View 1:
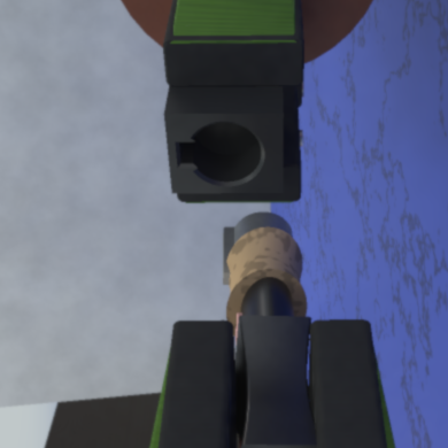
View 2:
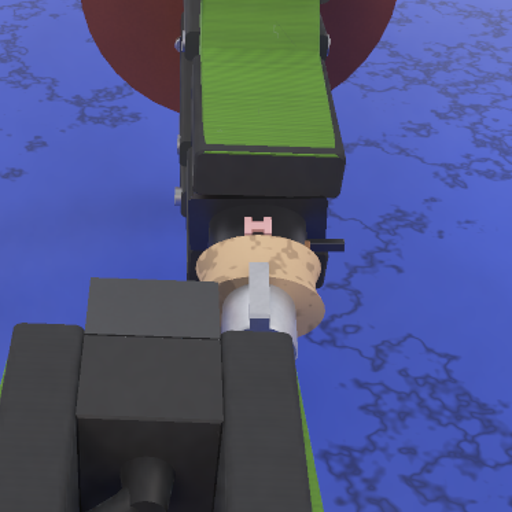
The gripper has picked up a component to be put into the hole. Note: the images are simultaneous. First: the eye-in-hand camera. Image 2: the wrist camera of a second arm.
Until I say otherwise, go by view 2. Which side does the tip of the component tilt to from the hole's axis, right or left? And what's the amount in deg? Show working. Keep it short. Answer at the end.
Tip at [259, 354]
30 mm back along its center line: [257, 238]
If it were straight, that would be at [249, 232]
The difference has a component of 7.7 px right
At about 5.56 px/mm, that's 7.7 / 5.56 = 1.4 mm
Its tail end leans asin(1.4 / 30) = 3° that way, so its tip points left
=> left, 3 deg
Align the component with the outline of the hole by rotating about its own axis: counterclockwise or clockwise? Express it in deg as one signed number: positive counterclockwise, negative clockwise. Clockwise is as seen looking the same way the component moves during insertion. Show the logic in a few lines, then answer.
Across its tip, its midline runs from [223, 353] to [295, 354]
Matched to the hole, that would run from [223, 351] to [295, 356]
So it's rolled about 5° clockwise
=> 5
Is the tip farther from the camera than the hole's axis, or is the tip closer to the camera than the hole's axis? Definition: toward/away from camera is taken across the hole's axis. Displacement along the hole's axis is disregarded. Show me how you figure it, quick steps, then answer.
View 2: tip at [259, 354], hole at [152, 333]
View 1: tip at [262, 233], hole at [225, 154]
Let g be the gap along the axis, d the offset away from view 2's camera, and s the offset to the right in view 2
s ≈ 16.4 mm
In view 2 it looks -2.6 mm out along the axis: 0.71 g - 0.7 d + 0.05 s = -2.6
In view 1 it looks 8.5 mm across the axis (right is positive): 1.0 d + 0.02 s = 8.5
Solving: g = 3.2 mm, d = 8.2 mm
=> farther
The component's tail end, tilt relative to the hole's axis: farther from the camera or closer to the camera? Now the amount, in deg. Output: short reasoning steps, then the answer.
Tip at [259, 354]
30 mm back along its center line: [257, 238]
If it were straight, that would be at [249, 232]
The difference has a component of 5.5 px farther from the camera
At about 4.25 px/mm, that's 5.5 / 4.25 = 1.3 mm
Its tail end leans asin(1.3 / 30) = 2° that way, so its tip points closer to the camera
=> farther, 2 deg
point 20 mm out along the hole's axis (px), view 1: [221, 219]
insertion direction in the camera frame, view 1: [0.00, -0.64, 0.77]
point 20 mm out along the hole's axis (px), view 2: [155, 247]
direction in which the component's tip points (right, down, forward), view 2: [-0.09, 0.61, -0.79]
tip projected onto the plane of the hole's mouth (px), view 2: [260, 369]
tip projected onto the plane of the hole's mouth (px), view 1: [262, 223]
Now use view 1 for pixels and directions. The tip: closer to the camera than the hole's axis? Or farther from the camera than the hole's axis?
farther
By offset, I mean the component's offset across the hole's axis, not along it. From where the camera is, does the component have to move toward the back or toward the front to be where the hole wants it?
front
